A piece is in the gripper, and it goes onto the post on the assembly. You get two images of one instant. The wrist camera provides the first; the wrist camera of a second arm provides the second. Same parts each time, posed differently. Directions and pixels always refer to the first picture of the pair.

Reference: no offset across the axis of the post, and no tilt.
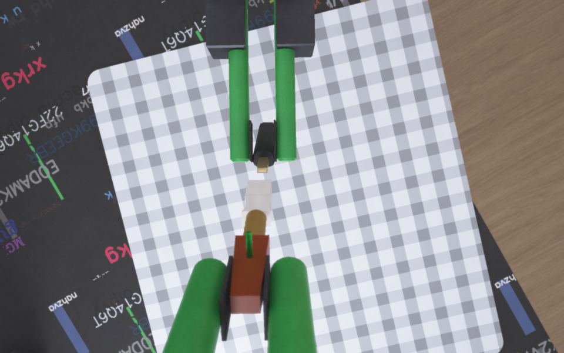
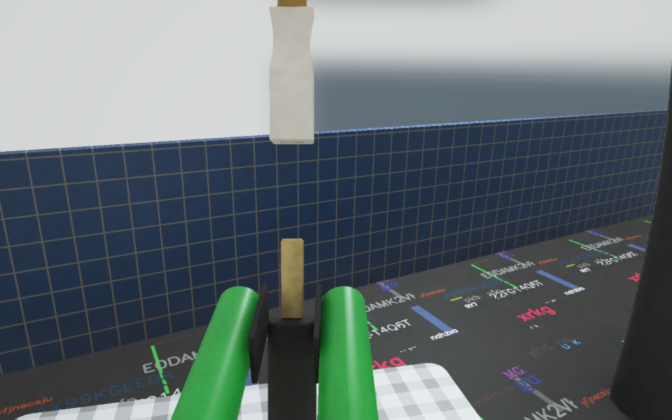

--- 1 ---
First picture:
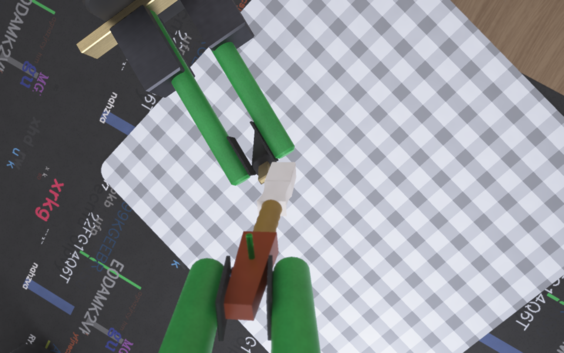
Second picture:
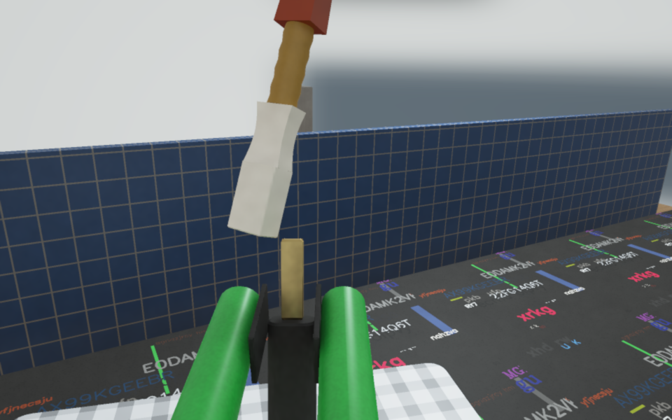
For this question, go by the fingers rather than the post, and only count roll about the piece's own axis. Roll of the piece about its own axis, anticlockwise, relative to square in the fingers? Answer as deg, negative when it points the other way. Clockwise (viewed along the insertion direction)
3
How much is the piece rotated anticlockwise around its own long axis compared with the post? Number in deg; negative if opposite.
-29
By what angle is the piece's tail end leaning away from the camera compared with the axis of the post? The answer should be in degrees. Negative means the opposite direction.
7
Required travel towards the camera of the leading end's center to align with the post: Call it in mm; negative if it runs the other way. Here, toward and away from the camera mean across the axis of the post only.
-4.7

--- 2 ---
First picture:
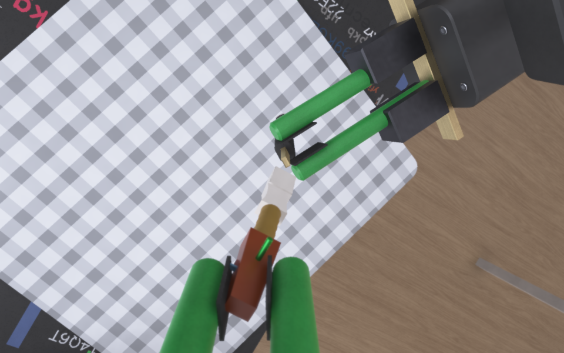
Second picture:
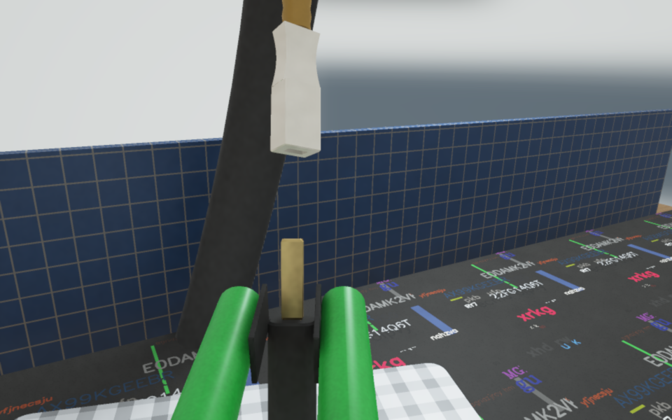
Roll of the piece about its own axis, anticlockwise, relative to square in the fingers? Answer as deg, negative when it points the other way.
-28
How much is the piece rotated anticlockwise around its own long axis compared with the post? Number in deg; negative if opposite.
35
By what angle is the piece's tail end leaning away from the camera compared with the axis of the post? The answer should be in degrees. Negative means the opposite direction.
4
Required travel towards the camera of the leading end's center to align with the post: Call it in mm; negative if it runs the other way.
0.2

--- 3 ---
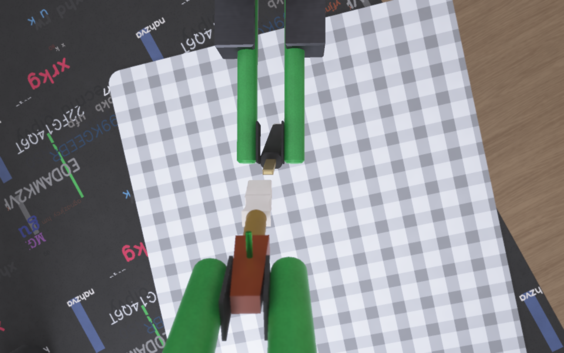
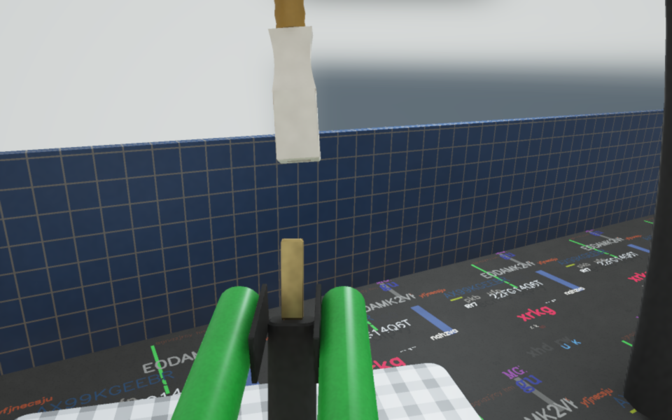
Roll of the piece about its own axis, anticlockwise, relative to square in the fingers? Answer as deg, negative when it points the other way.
0
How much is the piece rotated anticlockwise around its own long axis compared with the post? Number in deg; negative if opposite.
0
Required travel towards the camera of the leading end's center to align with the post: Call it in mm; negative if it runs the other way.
1.1
